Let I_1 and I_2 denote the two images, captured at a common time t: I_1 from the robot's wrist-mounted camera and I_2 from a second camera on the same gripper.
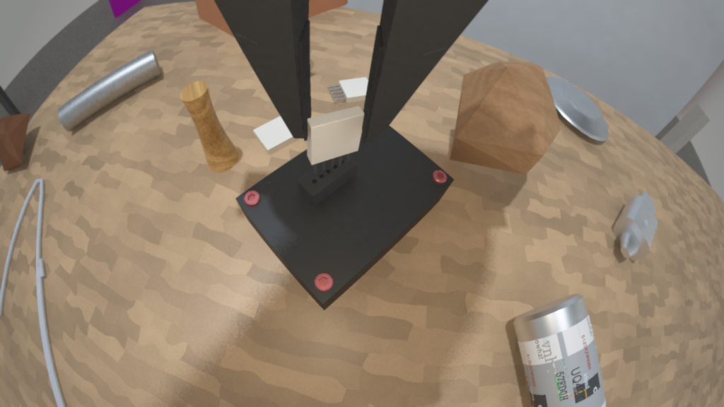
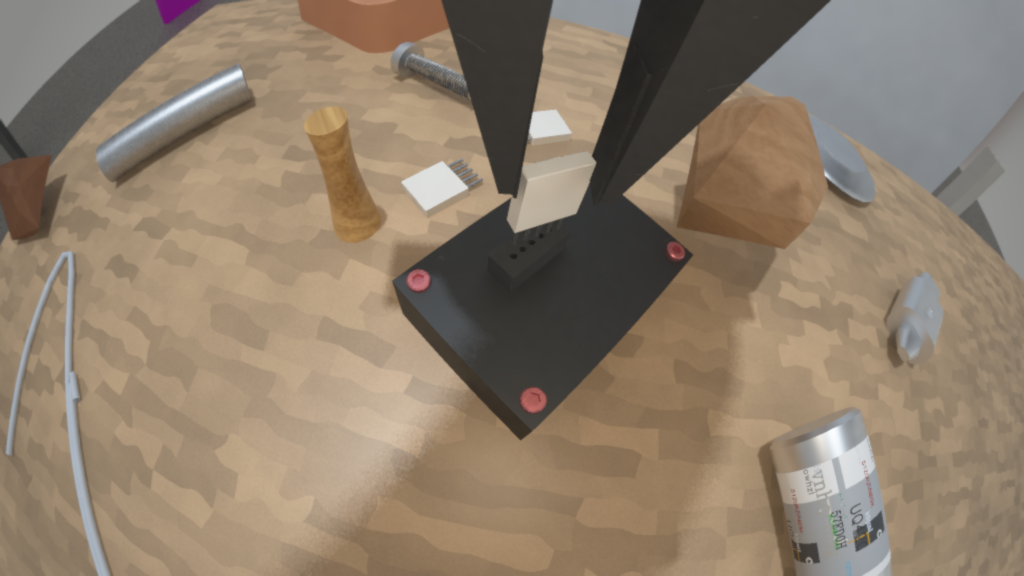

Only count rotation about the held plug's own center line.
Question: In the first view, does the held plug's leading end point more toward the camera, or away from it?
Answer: away
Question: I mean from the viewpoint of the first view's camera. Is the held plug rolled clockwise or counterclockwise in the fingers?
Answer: counterclockwise
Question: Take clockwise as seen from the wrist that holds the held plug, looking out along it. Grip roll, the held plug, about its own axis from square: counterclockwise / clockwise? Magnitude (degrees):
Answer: counterclockwise, 26°
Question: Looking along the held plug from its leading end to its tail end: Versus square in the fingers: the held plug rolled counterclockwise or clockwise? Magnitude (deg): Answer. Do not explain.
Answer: clockwise, 26°
